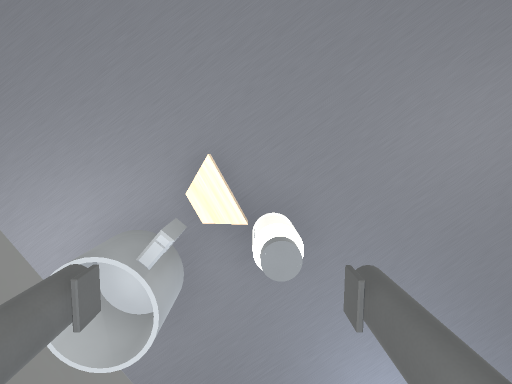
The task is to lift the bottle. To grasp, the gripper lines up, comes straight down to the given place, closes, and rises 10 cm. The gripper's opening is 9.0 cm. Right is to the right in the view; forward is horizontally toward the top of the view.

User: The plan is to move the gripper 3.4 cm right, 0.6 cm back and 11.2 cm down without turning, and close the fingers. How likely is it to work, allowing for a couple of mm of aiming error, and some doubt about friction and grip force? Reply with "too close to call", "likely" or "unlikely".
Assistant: too close to call
